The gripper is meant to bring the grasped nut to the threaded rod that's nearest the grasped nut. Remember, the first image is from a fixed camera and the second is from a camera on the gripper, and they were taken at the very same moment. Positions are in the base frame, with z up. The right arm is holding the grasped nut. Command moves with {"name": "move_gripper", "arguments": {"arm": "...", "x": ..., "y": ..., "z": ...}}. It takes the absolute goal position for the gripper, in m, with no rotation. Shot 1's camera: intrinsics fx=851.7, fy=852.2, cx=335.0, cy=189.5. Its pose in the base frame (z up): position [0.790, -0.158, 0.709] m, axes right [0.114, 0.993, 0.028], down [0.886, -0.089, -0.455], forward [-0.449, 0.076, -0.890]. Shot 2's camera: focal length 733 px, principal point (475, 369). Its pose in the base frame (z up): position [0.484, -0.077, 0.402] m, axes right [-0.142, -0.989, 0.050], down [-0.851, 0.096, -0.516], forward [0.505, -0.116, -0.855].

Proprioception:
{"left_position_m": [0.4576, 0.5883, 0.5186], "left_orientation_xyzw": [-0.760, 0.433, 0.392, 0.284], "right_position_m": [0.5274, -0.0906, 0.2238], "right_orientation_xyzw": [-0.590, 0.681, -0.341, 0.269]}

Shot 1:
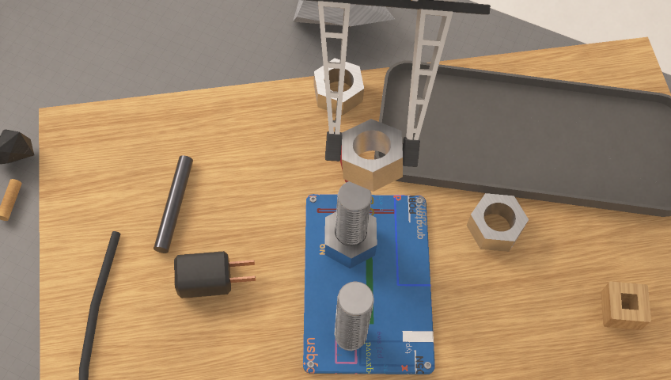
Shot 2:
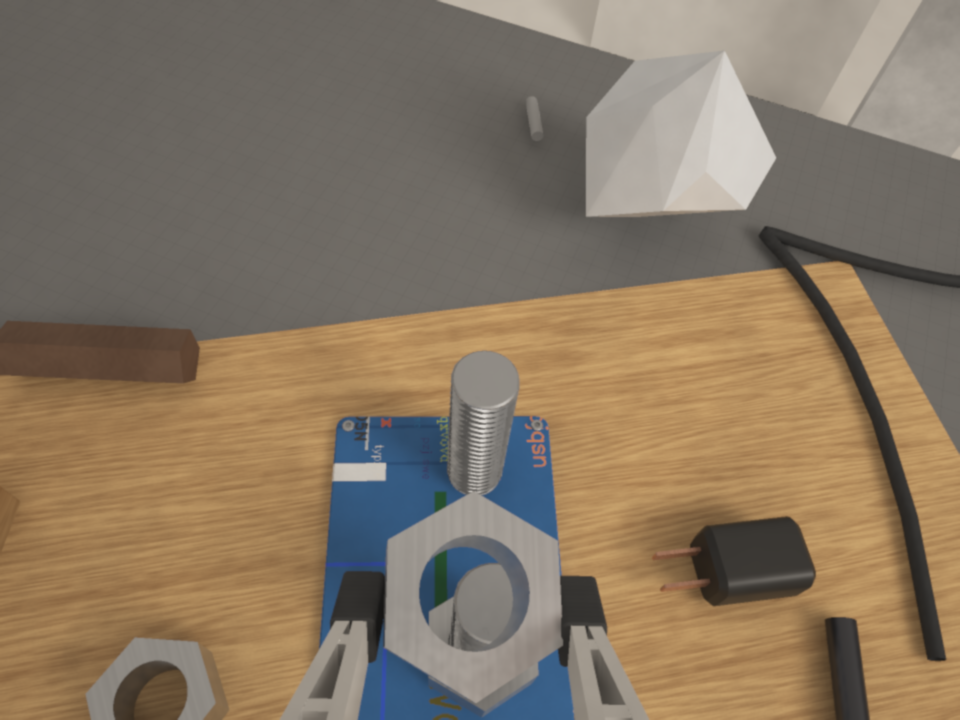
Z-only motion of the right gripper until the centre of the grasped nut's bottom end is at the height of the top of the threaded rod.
{"name": "move_gripper", "arguments": {"arm": "right", "x": 0.5274, "y": -0.0906, "z": 0.1923}}

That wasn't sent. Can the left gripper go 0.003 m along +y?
{"name": "move_gripper", "arguments": {"arm": "left", "x": 0.4576, "y": 0.5913, "z": 0.5186}}
